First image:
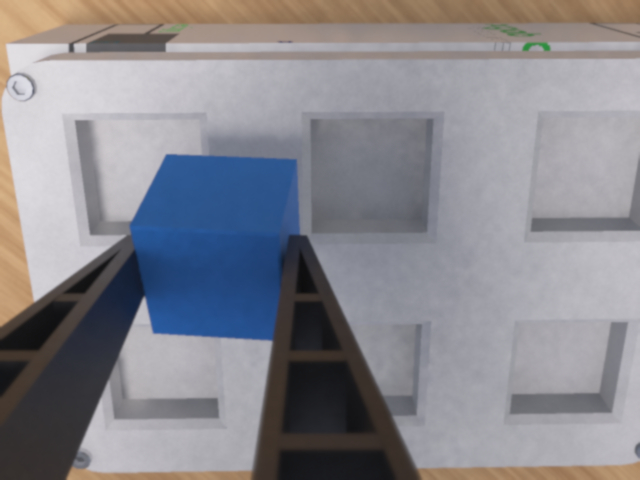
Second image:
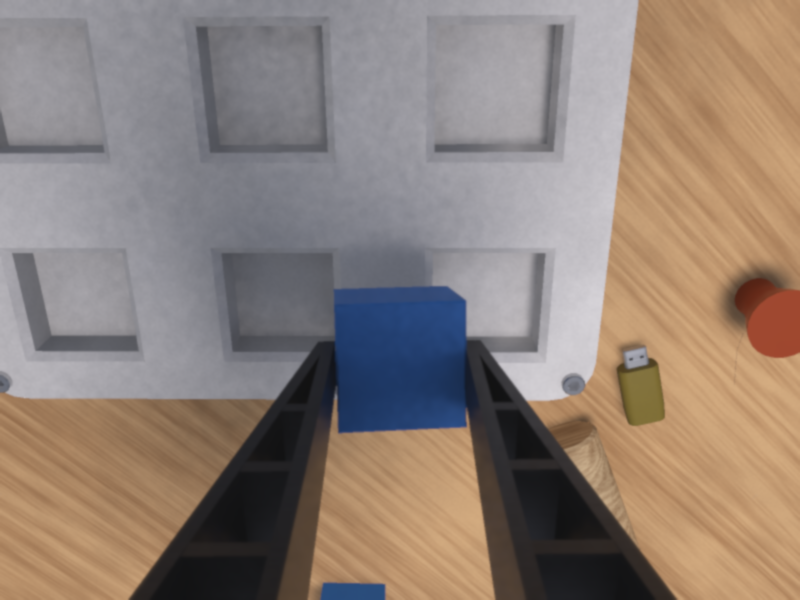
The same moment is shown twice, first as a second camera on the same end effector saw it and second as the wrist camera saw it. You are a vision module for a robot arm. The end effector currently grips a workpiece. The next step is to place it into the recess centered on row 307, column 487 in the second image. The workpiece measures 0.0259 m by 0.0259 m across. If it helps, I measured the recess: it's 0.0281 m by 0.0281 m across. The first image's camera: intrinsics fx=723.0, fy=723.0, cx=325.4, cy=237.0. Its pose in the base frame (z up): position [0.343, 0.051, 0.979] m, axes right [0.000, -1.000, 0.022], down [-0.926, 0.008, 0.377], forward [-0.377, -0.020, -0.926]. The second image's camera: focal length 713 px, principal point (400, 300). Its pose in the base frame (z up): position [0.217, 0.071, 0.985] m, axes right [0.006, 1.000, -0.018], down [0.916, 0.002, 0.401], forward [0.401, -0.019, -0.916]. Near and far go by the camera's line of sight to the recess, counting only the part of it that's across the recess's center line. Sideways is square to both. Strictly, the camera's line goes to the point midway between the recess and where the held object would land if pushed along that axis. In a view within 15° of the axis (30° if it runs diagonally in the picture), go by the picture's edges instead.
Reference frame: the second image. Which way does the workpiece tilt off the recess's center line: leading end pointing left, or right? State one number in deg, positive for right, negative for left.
-8

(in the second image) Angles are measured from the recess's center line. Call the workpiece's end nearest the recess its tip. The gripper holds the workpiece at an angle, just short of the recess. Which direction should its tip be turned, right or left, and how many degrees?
Right, 8 degrees

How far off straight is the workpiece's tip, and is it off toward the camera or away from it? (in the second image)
15°, away from the camera

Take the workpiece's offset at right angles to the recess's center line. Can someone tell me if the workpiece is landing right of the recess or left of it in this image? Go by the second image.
It's landing left of it.

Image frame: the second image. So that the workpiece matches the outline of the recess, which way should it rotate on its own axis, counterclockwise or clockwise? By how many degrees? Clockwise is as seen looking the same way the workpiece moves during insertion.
0°
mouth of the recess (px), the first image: (141, 181)
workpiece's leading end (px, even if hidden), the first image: (237, 209)
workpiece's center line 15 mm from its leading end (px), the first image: (222, 254)
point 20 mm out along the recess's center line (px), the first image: (120, 211)
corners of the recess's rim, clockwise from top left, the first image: (71, 122), (198, 121), (205, 237), (87, 238)
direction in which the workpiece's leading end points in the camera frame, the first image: [0.09, -0.61, 0.79]
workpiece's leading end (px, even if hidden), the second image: (391, 342)
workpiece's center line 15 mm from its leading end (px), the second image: (397, 356)
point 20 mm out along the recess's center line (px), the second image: (495, 343)
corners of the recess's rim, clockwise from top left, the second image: (433, 255), (547, 255), (538, 356), (431, 355)
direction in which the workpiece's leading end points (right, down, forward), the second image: [-0.09, -0.14, 0.99]
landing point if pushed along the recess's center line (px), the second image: (393, 307)
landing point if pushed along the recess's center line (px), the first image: (244, 180)
